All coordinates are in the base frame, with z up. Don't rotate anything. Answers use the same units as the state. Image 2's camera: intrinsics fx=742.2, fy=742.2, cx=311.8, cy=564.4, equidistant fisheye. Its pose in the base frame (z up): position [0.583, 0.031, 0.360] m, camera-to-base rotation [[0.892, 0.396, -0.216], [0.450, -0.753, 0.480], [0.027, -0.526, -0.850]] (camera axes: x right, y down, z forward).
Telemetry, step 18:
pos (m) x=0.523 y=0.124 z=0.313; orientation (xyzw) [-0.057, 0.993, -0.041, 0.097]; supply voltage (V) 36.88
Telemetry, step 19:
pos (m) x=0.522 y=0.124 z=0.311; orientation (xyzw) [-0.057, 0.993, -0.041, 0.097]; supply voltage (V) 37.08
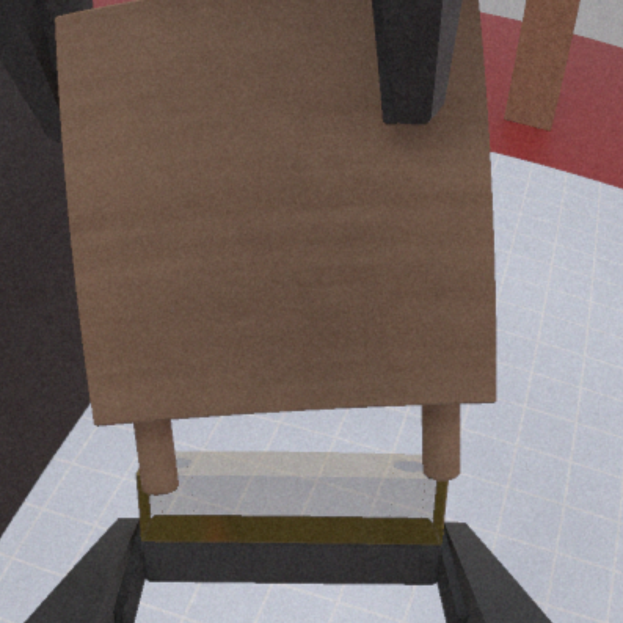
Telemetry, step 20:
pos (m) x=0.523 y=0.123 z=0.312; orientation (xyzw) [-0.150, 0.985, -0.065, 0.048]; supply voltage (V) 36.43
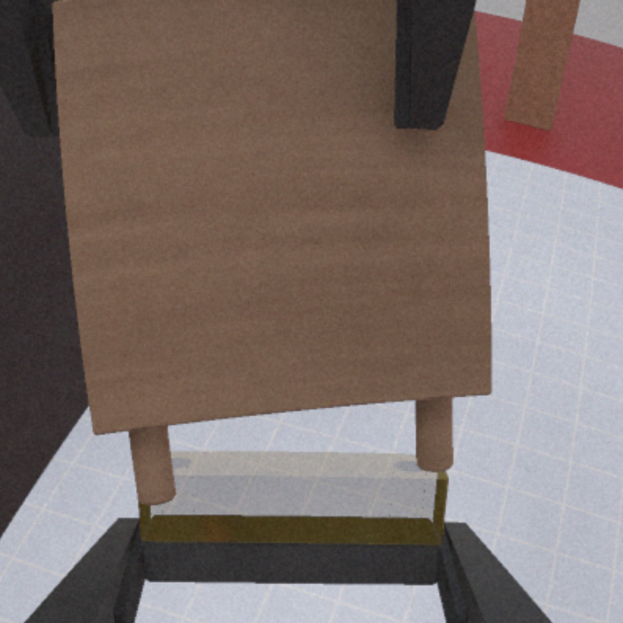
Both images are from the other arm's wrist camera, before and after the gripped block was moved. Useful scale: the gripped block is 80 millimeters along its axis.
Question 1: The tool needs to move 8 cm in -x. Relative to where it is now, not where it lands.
x=-0.080 y=0.000 z=0.000
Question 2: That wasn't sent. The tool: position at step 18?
x=0.523 y=0.124 z=0.313
